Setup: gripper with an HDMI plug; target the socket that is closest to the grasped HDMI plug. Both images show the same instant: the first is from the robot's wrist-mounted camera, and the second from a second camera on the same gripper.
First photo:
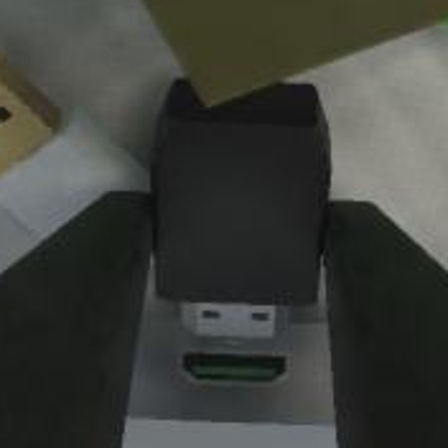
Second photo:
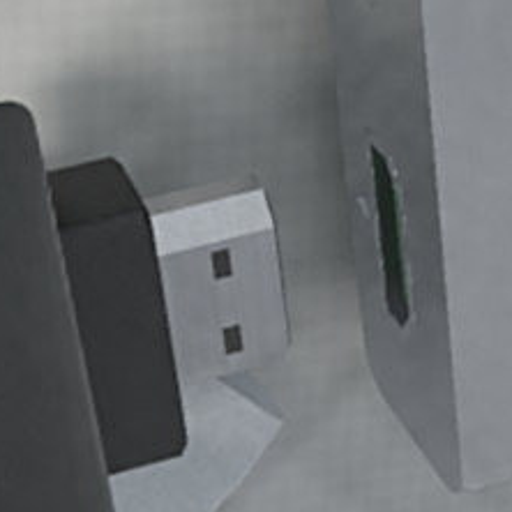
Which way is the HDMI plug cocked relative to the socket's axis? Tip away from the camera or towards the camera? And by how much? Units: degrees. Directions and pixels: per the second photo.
0°
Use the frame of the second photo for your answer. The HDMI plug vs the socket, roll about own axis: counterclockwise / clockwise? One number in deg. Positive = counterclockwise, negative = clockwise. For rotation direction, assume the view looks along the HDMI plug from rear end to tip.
0
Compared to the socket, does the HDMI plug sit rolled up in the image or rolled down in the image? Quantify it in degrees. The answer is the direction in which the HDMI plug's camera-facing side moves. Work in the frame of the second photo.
0°
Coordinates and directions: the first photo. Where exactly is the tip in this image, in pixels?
[235, 324]
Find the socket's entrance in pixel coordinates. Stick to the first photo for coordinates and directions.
[234, 367]
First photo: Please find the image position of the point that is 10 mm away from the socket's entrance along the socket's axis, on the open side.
[235, 319]
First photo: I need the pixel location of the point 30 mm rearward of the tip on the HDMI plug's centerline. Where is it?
[241, 146]
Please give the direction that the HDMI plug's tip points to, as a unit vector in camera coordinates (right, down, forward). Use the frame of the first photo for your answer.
[-0.06, 0.76, 0.65]
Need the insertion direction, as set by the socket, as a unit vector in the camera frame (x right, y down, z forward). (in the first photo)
[-0.06, 0.76, 0.65]
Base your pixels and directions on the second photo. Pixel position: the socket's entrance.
[391, 242]
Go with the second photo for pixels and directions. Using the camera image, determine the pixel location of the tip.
[274, 272]
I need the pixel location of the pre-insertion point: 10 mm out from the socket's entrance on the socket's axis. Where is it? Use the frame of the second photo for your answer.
[260, 275]
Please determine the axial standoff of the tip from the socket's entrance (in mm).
8.9 mm
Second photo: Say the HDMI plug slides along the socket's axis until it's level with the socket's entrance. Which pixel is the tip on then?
[391, 242]
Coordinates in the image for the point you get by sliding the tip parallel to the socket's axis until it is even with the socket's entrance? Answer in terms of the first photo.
[234, 367]
